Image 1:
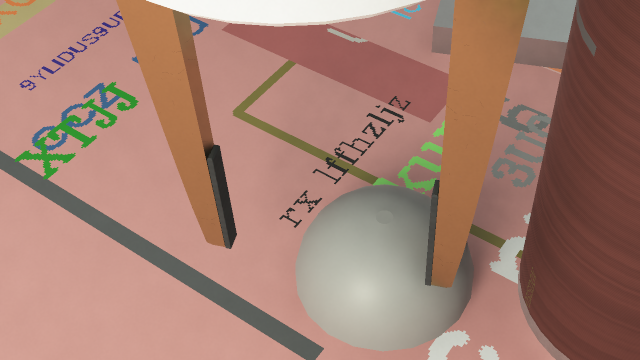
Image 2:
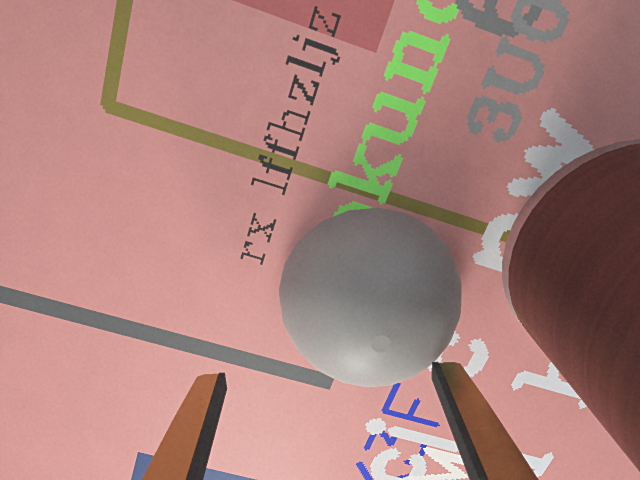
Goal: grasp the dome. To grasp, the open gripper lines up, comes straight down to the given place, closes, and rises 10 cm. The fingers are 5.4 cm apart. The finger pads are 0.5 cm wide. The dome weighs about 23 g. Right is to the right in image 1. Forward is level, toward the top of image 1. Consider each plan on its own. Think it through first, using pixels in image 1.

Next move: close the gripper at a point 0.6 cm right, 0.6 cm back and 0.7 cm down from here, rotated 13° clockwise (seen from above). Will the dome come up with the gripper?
Open fingertips: [266, 254] and [443, 327]
Their height above the table: 1.4 cm
Way in: clear.
The fingers overlap it by 0.8 cm from their tips.
They meet a corner or a slope.
That's too steep for friction to hold.
Answer: No

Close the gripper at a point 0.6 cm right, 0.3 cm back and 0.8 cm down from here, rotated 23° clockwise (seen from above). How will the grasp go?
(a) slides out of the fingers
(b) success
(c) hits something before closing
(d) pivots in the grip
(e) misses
Open fingertips: [276, 240] and [435, 334]
Their height above the table: 1.2 cm
Way in: clear.
The fingers overlap it by 1.1 cm from their tips.
They meet a corner or a slope.
That's too steep for friction to hold.
Answer: a
